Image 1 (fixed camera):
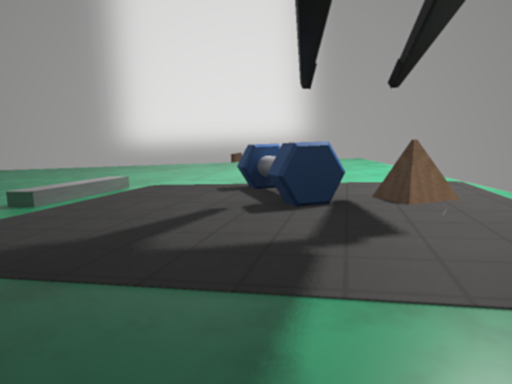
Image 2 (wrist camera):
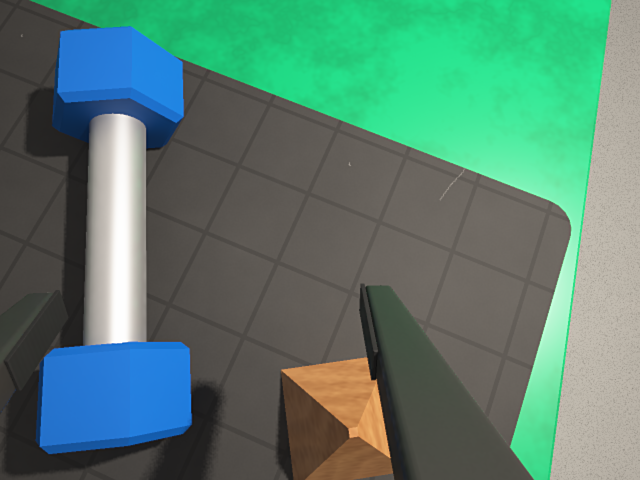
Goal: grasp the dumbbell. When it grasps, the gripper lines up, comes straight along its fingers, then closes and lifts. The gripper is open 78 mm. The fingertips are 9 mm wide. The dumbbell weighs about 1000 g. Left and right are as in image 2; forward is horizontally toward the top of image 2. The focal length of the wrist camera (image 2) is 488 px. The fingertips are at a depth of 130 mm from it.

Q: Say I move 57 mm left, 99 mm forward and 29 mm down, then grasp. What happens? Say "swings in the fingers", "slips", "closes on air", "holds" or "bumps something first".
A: closes on air
